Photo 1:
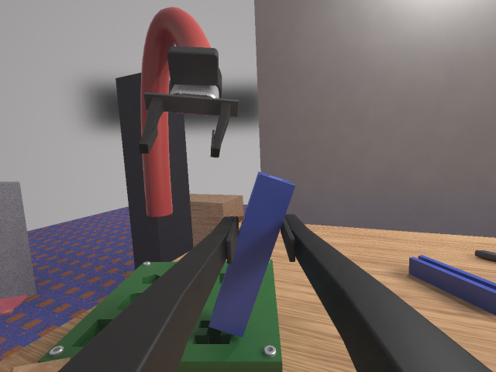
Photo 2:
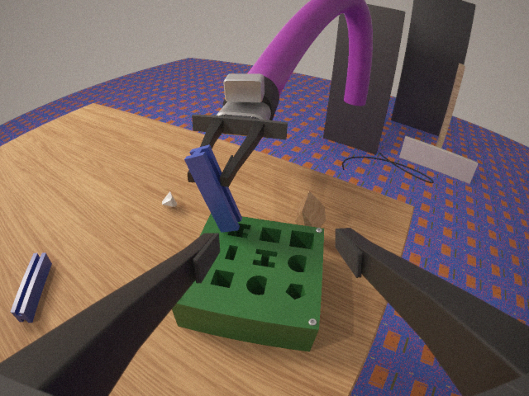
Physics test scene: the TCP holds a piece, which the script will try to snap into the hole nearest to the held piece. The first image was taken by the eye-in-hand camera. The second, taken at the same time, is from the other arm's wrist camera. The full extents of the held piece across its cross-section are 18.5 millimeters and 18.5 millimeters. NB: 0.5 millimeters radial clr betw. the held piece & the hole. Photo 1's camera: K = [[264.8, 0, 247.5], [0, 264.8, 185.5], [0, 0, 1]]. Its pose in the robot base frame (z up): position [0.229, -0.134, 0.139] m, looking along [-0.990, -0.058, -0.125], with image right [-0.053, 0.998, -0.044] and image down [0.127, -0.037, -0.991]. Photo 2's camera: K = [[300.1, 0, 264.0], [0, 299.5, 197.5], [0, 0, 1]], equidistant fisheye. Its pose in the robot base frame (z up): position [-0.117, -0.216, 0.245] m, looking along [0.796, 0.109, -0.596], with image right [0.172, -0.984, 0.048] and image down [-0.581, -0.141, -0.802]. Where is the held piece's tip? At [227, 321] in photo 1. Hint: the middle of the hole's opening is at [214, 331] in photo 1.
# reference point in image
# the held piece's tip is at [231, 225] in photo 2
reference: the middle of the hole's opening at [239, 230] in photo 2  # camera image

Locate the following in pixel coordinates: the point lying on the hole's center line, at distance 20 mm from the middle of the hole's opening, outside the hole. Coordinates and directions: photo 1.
[211, 297]
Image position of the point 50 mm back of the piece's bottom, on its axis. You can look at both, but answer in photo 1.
[255, 237]
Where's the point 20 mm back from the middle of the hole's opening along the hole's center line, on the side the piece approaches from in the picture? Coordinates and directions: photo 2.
[239, 214]
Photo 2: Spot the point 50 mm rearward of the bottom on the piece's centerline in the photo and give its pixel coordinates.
[211, 183]
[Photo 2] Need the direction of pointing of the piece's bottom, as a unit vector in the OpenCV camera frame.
[0.30, 0.79, 0.54]
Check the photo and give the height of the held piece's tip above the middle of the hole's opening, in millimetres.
6 mm
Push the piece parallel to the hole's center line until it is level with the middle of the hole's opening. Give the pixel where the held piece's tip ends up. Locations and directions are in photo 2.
[231, 229]
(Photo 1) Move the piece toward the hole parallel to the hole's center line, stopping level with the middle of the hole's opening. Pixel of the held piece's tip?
[228, 330]
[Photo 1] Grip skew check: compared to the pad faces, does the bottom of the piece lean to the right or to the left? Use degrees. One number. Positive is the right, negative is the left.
-20
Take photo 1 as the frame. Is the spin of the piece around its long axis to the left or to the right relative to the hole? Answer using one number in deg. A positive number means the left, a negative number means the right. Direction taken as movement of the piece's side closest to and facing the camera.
-1
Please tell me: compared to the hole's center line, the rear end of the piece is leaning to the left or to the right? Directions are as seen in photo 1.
right
